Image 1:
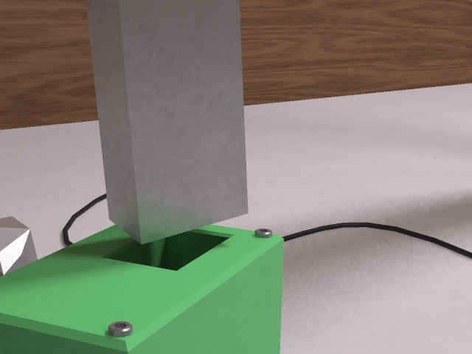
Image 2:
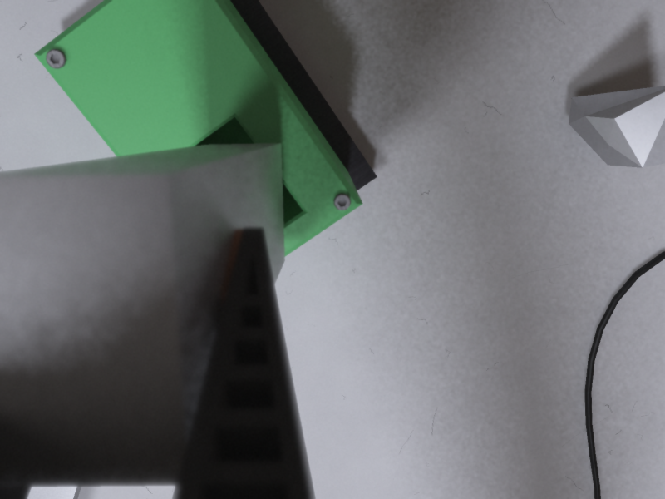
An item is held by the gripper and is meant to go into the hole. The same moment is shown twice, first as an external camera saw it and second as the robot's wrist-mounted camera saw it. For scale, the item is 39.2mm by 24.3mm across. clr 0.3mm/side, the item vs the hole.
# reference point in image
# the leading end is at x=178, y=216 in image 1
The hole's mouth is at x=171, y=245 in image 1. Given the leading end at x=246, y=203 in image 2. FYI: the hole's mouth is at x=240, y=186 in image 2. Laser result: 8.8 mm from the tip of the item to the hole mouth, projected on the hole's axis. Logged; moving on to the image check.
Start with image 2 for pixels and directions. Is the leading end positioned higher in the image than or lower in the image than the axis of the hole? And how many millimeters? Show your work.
Leading end at x=246, y=203, hole at x=240, y=186
Gap along the axis ≈ 8.8 mm
Pushed straight in, it lands at x=248, y=197
Its miss has a component of 11.3 px down in the image
Scale that way ≈ 2.84 px/mm
Offset = 11.3 / 2.84 = 4.0 mm
So: lower, 4.0 mm
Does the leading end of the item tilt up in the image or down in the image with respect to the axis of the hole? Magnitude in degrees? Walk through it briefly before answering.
Leading end at x=246, y=203
50 mm back along its center line: x=218, y=226
If it were straight, that would be at x=235, y=249
The difference has a component of 22.9 px up in the image
At about 3.71 px/mm, that's 22.9 / 3.71 = 6.2 mm
Its back end leans asin(6.2 / 50) = 7° that way, so its leading end points down in the image
So: down, 7°
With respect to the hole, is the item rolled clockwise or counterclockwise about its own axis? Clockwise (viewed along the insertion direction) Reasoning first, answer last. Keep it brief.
Across its leading end, its midline runs from x=244, y=143 to x=249, y=261
Matched to the hole, that would run from x=211, y=154 to x=280, y=251
So it's rolled about 34° clockwise
So: clockwise
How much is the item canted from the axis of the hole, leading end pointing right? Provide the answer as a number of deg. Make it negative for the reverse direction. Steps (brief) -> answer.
Leading end at x=246, y=203
50 mm back along its center line: x=218, y=226
If it were straight, that would be at x=235, y=249
The difference has a component of 16.0 px left
At about 3.9 px/mm, that's 16.0 / 3.9 = 4.1 mm
Its back end leans asin(4.1 / 50) = 5° that way, so its leading end points right
So: 5
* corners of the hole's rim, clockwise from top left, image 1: x=105, y=256, x=167, y=225, x=230, y=235, x=175, y=269
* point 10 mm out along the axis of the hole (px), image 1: x=171, y=216
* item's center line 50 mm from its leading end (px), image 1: x=167, y=68
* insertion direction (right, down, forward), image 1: [-0.02, 0.97, 0.23]
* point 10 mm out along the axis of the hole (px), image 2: x=238, y=192
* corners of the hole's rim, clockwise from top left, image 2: x=175, y=159, x=234, y=117, x=303, y=211, x=246, y=250
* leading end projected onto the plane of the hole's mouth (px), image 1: x=178, y=241
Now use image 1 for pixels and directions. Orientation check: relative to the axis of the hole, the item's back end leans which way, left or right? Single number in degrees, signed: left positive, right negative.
4
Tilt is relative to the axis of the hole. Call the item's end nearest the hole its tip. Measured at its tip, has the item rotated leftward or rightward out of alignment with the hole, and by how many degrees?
Rightward, 4°
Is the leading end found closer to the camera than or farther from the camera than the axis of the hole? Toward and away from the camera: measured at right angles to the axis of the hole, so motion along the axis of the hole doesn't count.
farther
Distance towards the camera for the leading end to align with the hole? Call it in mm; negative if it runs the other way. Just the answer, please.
3.9
